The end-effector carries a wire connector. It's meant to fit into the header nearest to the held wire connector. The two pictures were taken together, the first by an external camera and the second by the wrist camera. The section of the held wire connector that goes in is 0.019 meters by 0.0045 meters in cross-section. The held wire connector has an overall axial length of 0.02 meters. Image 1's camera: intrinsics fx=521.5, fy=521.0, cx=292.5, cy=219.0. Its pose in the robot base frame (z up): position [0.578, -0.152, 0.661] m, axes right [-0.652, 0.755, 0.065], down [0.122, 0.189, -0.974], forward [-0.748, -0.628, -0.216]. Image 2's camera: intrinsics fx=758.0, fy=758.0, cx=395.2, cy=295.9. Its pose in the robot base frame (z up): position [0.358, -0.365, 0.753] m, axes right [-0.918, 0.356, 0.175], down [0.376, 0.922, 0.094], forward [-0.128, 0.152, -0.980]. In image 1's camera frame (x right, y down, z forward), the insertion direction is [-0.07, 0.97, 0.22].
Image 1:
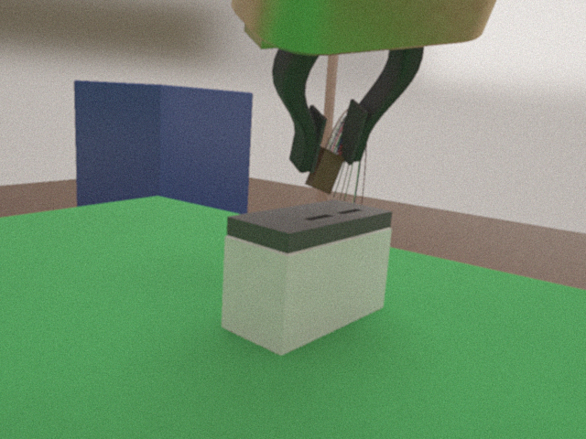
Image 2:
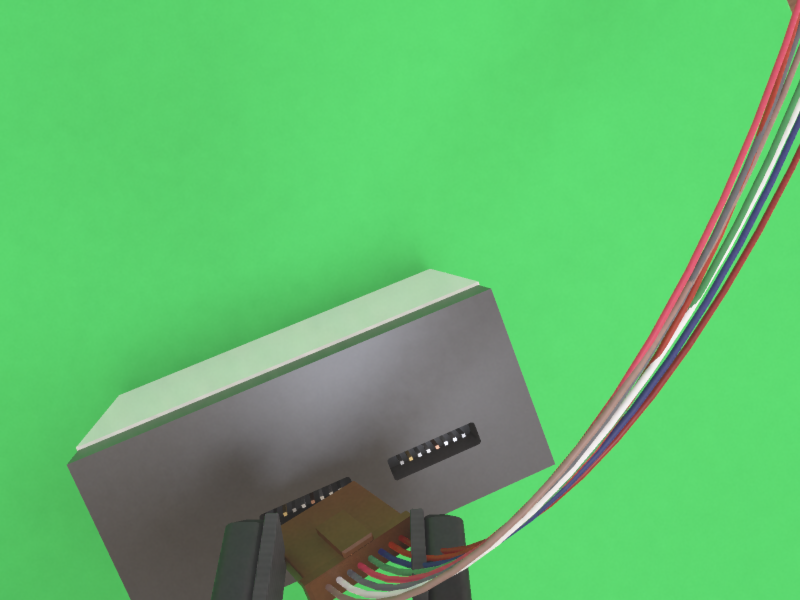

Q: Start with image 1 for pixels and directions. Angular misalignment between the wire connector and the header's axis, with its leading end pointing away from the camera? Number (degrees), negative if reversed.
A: -9

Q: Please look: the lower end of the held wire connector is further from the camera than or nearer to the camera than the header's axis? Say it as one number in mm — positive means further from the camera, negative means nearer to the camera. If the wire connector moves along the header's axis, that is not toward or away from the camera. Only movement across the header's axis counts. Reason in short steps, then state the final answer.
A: Image 1: leading end at (317, 189), header at (318, 217)
Image 2: leading end at (314, 516), header at (308, 506)
Let g be the gap along the axis, d the offset away from image 1's camera, and s the offset to the right in image 1
s ≈ -1.6 mm
In image 1 it looks 14.2 mm out along the axis: 0.98 g + 0.21 d = 14.2
In image 2 it looks 1.9 mm out along the axis: 0.36 g - 0.71 d + 0.6 s = 1.9
Solving: g = 13.8 mm, d = 3.0 mm
Answer: +3.0

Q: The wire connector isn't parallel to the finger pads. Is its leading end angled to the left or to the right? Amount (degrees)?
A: 29° left

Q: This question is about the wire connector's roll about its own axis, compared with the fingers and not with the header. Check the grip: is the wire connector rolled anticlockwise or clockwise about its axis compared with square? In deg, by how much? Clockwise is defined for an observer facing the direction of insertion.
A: 19° anticlockwise

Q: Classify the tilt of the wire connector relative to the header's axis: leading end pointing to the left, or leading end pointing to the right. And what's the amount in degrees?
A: 17° left

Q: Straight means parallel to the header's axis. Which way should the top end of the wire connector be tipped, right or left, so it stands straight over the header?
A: It should be tipped left.
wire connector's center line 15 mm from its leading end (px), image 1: (328, 162)
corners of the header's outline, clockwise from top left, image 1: (302, 218), (326, 214), (334, 216), (310, 220)
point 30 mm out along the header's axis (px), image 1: (323, 158)
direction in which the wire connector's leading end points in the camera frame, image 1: [-0.37, 0.93, 0.07]
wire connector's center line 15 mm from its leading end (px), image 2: (350, 548)
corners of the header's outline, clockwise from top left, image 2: (258, 515), (349, 475), (358, 497), (267, 538)
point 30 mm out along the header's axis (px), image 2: (320, 574)
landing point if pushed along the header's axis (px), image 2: (309, 490)
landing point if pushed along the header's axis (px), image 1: (315, 216)

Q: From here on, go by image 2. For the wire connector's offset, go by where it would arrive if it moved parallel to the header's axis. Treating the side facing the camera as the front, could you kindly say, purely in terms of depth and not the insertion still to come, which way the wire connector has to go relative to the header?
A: Toward the back
